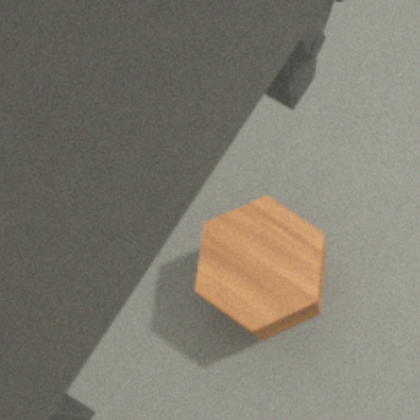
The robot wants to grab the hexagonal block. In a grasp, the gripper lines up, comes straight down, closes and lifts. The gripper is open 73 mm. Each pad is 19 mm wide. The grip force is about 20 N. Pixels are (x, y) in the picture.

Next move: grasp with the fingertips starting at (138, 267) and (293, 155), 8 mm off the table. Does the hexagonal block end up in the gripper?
No
